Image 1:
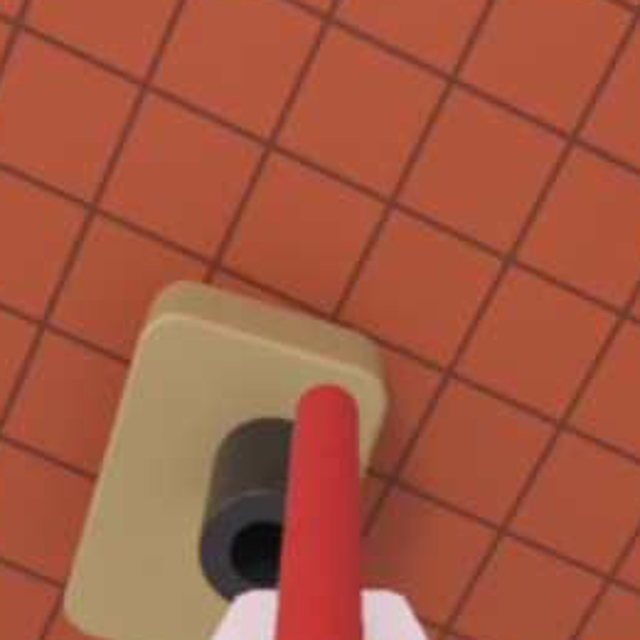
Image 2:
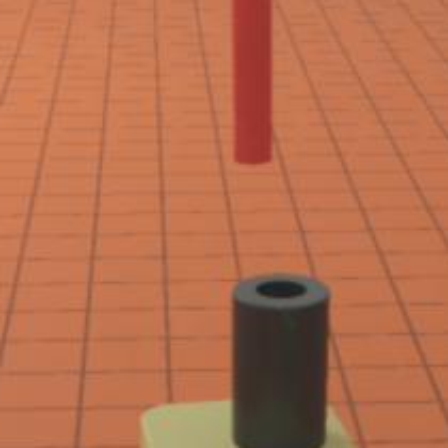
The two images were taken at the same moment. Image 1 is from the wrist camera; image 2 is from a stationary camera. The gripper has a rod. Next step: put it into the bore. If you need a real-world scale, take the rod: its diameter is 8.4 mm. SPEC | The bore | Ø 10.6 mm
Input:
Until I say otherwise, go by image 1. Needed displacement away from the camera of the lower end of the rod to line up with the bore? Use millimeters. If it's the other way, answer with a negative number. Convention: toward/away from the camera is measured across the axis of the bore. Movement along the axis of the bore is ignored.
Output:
28.7
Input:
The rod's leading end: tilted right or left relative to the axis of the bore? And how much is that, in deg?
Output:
right, 0.9°
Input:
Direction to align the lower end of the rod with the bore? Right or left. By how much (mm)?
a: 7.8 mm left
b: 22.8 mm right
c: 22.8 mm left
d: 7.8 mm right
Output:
a
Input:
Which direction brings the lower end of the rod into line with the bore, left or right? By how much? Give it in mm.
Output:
left, 7.8 mm
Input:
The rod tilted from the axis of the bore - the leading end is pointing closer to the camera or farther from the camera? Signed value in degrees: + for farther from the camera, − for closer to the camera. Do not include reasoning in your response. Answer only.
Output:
-0.1
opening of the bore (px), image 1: [264, 553]
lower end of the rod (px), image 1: [327, 414]
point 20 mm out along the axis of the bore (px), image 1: [260, 613]
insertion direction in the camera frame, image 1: [0.00, -0.36, 0.93]
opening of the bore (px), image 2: [281, 289]
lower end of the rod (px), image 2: [252, 159]
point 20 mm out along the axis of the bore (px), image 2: [282, 194]
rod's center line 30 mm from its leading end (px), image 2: [251, 19]
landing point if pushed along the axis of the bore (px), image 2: [252, 242]
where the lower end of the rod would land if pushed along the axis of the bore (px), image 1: [326, 370]
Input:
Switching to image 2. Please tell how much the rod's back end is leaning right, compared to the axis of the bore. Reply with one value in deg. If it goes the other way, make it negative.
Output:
-0.8
